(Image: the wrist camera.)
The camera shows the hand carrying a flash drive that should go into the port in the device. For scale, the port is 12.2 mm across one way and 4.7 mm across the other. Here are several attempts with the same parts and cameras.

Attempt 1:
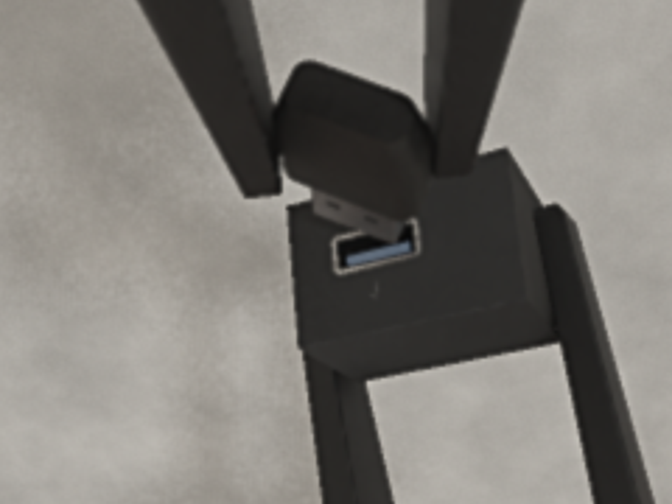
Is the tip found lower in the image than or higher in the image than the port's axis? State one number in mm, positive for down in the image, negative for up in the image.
-0.8
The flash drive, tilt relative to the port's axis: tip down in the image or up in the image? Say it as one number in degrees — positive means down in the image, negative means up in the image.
1
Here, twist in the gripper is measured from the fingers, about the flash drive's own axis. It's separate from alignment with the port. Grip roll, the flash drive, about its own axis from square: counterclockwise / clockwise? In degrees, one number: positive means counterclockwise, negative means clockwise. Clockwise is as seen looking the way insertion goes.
-29
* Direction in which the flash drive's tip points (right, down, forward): [0.05, 0.20, 0.98]

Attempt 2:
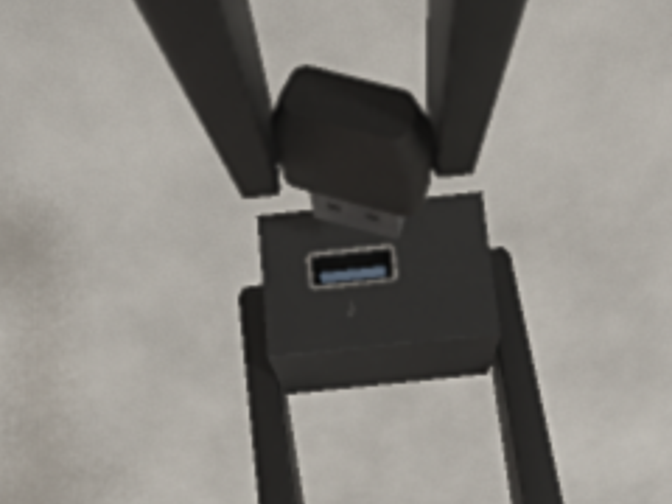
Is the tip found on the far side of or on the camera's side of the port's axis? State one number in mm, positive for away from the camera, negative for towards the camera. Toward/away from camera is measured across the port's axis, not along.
1.5
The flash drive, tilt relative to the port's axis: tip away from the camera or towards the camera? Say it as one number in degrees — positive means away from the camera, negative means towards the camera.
0
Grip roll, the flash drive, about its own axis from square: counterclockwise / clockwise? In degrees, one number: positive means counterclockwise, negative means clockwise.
-22
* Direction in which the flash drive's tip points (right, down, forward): [0.05, 0.19, 0.98]

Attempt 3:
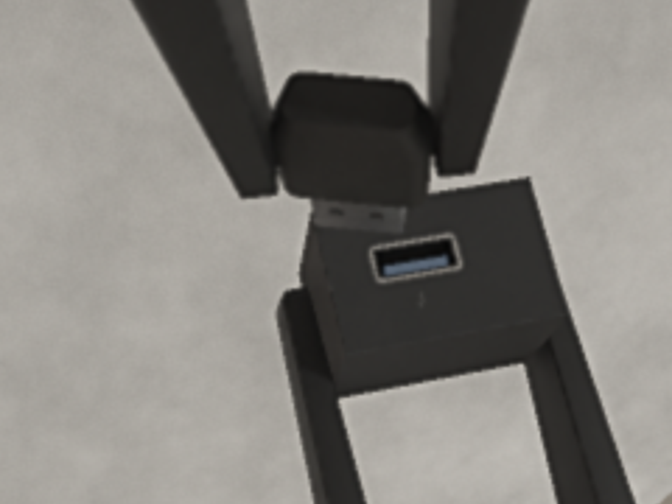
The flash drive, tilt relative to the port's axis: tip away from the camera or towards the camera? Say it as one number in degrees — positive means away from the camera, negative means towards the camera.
6
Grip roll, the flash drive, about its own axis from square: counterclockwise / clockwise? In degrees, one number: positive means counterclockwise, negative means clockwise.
-13
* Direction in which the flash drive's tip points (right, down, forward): [0.05, 0.20, 0.98]

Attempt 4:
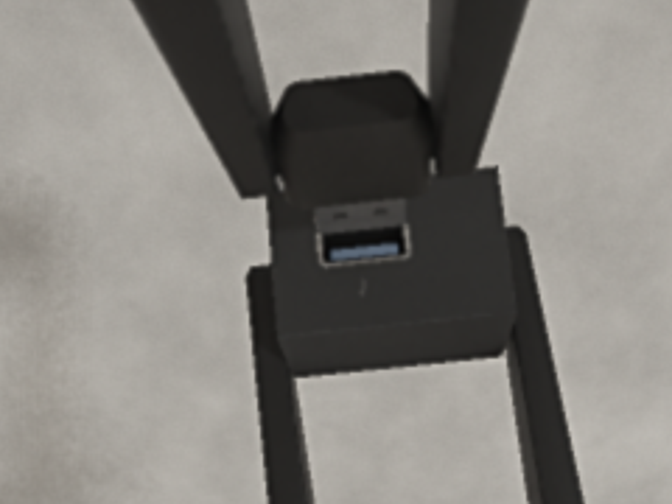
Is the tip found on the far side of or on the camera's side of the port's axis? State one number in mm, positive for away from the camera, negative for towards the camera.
0.0
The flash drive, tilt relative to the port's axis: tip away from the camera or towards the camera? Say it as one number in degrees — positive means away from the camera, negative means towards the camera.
0
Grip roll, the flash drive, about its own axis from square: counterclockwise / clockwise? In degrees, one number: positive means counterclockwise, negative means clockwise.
0
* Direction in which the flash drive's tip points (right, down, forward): [0.05, 0.20, 0.98]

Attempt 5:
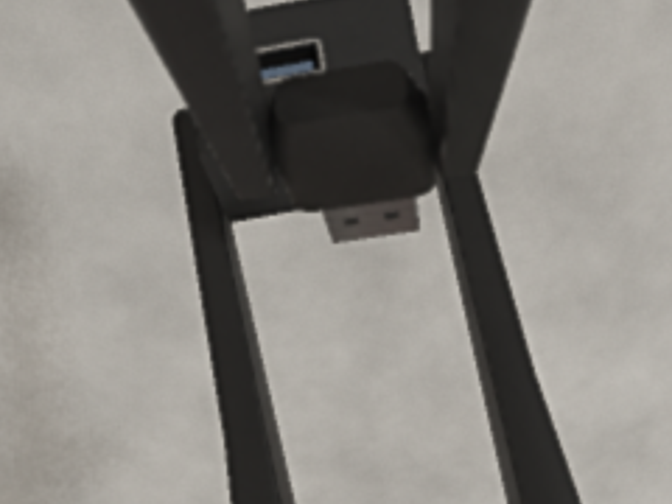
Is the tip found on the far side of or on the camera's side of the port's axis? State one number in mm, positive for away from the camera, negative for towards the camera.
-31.2
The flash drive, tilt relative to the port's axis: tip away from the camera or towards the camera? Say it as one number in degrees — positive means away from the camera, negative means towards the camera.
-4
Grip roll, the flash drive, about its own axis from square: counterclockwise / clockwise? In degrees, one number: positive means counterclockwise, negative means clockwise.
0
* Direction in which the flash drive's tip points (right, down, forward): [0.15, 0.27, 0.95]

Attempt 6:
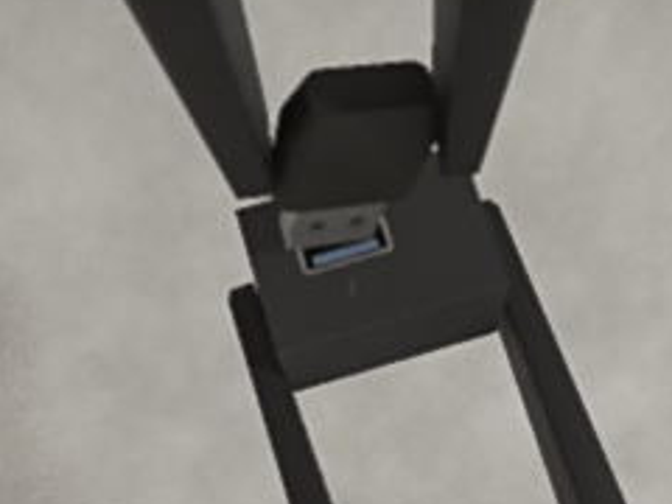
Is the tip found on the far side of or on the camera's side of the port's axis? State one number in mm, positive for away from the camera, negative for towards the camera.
-1.3
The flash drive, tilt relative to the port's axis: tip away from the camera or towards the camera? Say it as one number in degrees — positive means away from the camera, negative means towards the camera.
-6
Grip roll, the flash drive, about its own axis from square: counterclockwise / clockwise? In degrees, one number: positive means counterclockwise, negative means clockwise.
9
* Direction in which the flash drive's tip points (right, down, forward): [-0.18, 0.32, 0.93]

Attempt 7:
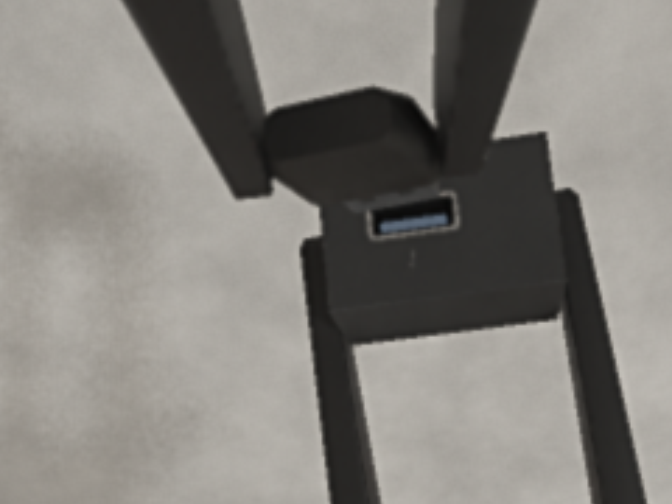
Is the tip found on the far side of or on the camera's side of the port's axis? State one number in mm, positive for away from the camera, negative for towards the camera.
-0.1
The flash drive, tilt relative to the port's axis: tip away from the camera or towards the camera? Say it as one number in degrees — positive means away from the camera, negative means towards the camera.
5
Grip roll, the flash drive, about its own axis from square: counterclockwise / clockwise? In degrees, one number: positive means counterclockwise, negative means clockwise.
1
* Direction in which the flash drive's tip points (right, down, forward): [0.28, 0.01, 0.96]

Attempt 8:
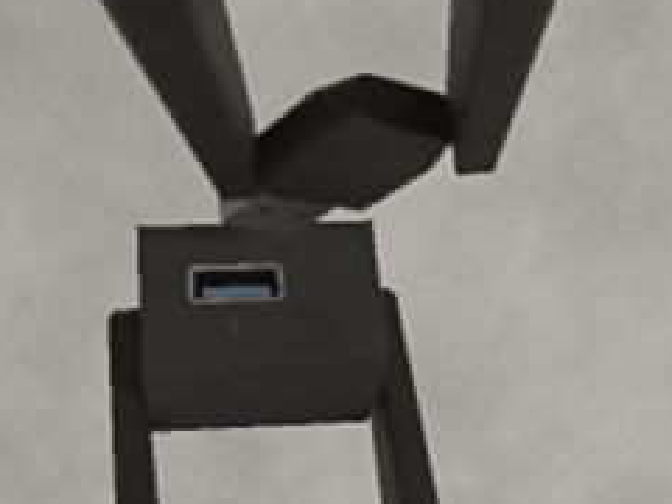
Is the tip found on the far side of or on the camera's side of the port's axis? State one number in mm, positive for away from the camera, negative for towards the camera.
3.2
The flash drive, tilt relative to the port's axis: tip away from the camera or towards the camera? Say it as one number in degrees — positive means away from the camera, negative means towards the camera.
5
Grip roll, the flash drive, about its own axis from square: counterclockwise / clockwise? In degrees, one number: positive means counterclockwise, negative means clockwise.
3
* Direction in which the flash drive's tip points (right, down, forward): [-0.61, 0.22, 0.76]
